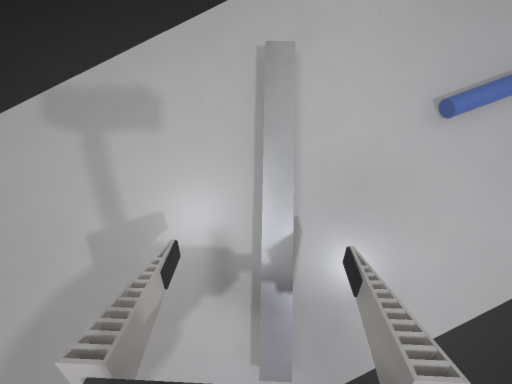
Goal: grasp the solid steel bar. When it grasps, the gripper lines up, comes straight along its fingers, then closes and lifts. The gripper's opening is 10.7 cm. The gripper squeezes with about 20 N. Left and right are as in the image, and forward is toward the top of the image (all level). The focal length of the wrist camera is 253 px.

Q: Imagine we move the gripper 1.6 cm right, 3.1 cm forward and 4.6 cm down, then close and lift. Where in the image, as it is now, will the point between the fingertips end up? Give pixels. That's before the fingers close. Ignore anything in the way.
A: (280, 204)

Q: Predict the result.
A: It's held firmly, and lifts cleanly.
